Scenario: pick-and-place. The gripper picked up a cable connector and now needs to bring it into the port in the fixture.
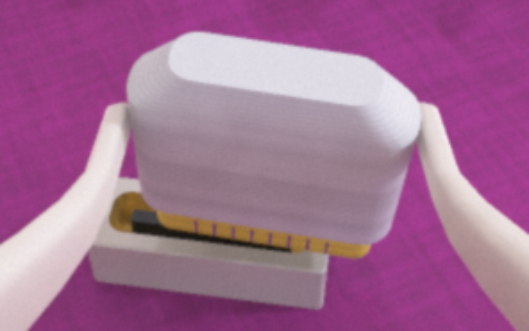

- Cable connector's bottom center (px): (264, 222)
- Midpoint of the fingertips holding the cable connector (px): (271, 114)
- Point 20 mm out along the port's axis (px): (206, 145)
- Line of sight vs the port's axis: 34.1°
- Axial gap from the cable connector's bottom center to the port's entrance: 6.5 mm
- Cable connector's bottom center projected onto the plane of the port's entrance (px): (264, 245)
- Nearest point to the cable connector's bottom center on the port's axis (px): (209, 198)
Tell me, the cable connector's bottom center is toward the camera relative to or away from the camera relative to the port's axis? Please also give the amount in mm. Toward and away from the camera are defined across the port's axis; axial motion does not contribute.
4.8 mm toward
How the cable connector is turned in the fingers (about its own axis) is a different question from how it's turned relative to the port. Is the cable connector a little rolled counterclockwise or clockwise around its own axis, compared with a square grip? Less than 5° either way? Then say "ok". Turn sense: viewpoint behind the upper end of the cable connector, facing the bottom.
Clockwise
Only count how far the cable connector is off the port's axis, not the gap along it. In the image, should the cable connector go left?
Yes
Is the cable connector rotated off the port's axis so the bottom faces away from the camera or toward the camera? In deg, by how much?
4.3° away
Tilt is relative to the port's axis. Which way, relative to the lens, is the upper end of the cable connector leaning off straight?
Toward the lens
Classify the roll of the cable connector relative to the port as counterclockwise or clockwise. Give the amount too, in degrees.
1.4° clockwise
